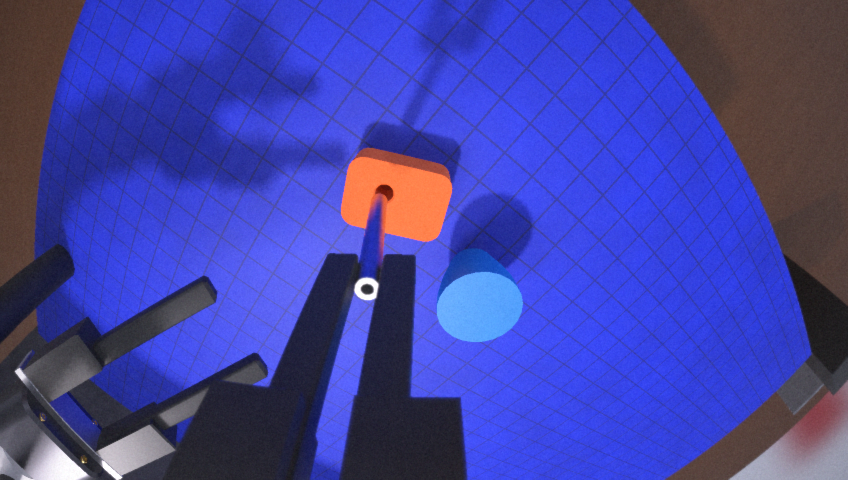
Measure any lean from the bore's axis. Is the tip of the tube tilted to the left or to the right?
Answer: The tip is tilted to the left.

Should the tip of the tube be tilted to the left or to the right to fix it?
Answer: The tip should be tilted to the right.

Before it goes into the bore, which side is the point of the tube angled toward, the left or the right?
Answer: It's angled toward the left.

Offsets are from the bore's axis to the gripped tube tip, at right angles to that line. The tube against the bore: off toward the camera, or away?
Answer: toward the camera

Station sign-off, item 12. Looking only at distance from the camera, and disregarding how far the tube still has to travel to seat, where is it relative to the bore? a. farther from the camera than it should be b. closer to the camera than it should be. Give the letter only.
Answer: b
